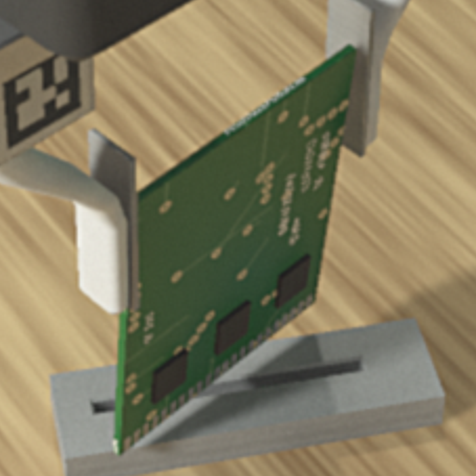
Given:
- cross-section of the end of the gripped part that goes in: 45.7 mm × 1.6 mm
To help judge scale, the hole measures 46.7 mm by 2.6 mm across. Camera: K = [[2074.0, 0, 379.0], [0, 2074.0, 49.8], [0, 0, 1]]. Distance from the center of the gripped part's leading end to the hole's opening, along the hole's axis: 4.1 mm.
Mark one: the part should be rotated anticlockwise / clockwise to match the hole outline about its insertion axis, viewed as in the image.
clockwise
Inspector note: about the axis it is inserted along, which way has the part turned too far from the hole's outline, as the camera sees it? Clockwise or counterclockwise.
counterclockwise
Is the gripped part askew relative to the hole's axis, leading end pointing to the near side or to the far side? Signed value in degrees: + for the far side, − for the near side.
9
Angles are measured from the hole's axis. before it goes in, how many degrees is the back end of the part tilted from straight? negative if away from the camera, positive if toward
+9°
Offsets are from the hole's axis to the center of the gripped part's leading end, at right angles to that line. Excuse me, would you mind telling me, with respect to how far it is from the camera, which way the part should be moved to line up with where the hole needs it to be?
Farther from the camera
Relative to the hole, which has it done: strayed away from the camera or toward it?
toward
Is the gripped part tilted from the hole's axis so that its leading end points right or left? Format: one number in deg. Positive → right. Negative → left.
-3
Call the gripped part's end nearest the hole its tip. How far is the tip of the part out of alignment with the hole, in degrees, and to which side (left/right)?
3 degrees, left
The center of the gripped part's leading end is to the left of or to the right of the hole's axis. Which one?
Left
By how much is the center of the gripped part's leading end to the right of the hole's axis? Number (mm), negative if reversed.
-2.1
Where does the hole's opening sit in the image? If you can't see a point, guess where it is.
(230, 384)
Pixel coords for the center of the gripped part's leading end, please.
(217, 374)
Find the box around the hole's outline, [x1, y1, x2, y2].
[92, 357, 364, 412]
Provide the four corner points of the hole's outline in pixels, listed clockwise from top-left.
(92, 400), (360, 357), (364, 368), (95, 412)
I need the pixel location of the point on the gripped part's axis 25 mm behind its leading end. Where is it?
(227, 288)
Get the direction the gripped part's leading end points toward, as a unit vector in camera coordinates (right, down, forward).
[-0.12, 0.67, 0.74]
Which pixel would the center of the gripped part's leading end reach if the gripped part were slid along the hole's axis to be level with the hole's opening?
(217, 390)
